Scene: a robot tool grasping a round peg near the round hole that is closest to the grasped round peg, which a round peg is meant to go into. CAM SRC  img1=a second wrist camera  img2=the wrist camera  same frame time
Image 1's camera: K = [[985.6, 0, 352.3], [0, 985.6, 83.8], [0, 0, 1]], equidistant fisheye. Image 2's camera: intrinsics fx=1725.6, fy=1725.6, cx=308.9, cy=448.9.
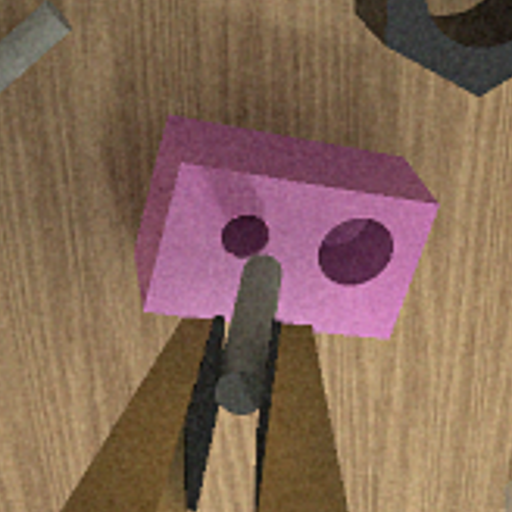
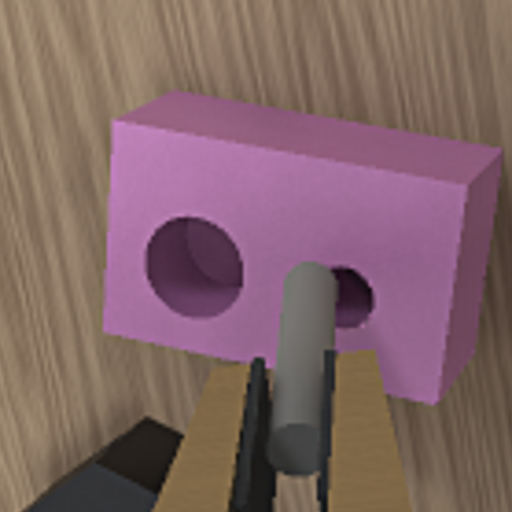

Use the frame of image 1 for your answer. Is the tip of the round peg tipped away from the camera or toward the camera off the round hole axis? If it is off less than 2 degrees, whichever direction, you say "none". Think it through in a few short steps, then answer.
Tip at (262, 272)
30 mm back along its center line: (248, 347)
If it were straight, that would be at (300, 371)
The difference has a component of 35.2 px toward the camera
At about 5.01 px/mm, that's 35.2 / 5.01 = 7.0 mm
Its tail end leans asin(7.0 / 30) = 13° that way, so its tip points away from the camera
Answer: away
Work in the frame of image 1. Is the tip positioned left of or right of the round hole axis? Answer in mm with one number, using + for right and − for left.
0.7
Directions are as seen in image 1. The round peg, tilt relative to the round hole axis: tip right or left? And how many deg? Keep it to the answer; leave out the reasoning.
right, 12 degrees
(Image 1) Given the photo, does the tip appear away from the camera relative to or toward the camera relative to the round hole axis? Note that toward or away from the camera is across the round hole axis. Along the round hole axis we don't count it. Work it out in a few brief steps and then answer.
Image 1: tip at (262, 272), round hole at (245, 236)
Image 2: tip at (310, 285), round hole at (342, 298)
Let g be the gap along the axis, d the offset away from image 1's camera, and s the offset to the right in image 1
s ≈ 0.7 mm
In image 1 it looks 7.1 mm out along the axis: 0.53 g + 0.85 d = 7.1
In image 2 it looks 1.9 mm out along the axis: 0.42 g - 0.33 d + 0.85 s = 1.9
Solving: g = 6.5 mm, d = 4.3 mm
Answer: away
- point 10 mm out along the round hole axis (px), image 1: (255, 264)
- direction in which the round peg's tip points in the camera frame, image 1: [-0.01, -0.20, 0.98]
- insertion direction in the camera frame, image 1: [-0.27, -0.36, 0.89]
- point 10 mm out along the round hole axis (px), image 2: (319, 321)
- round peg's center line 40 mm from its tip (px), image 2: (299, 431)
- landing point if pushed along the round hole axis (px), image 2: (325, 272)
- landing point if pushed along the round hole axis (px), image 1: (255, 254)
